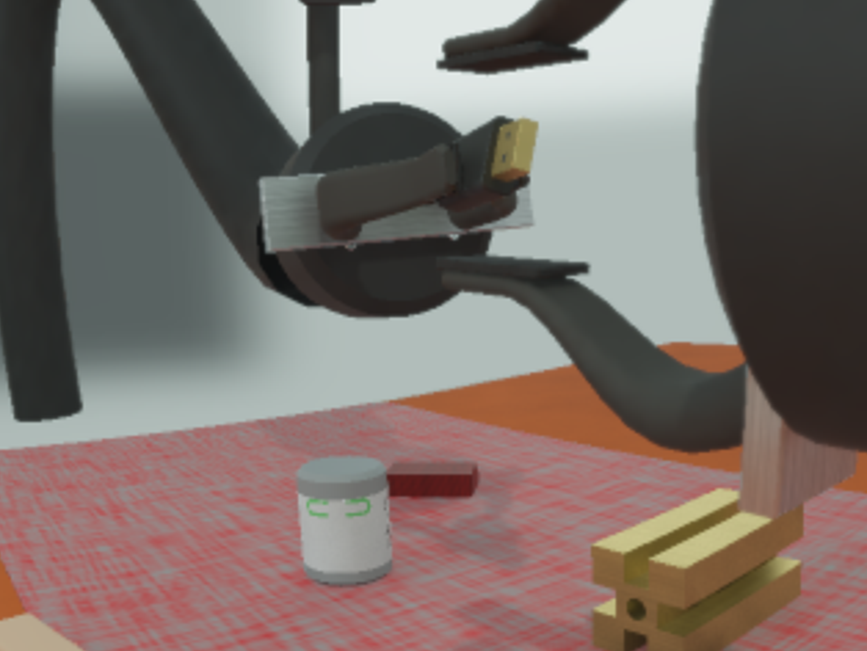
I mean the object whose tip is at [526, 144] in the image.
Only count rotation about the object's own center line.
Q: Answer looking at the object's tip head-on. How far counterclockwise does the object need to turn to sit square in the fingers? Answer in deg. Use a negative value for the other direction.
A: +20
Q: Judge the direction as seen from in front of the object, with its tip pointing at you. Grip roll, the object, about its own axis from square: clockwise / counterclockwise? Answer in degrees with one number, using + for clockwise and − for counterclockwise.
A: +20
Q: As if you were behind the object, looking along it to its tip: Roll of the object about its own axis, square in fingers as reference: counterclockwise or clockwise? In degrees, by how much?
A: 20° counterclockwise
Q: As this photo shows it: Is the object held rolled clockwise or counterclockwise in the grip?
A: clockwise
